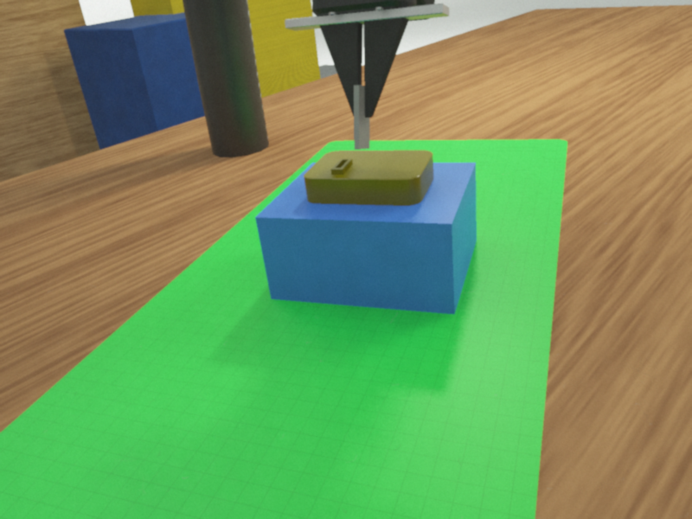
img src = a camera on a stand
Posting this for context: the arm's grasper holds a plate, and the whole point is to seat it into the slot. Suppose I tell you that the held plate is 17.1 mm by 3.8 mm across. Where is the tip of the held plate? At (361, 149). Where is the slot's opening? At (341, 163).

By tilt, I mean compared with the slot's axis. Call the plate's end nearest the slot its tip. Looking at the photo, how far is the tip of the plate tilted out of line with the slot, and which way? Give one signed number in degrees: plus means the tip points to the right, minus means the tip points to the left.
-6°

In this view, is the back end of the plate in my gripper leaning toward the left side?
No

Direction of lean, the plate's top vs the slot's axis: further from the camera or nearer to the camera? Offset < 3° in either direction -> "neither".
Further
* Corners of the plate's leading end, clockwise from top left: (354, 149), (364, 148), (369, 148), (359, 149)
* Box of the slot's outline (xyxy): [334, 159, 348, 167]
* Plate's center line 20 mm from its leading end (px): (361, 119)
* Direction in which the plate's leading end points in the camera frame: [0.01, 0.98, 0.21]
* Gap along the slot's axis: 9.2 mm
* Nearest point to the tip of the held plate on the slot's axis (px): (340, 151)
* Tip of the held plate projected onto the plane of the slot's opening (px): (363, 161)
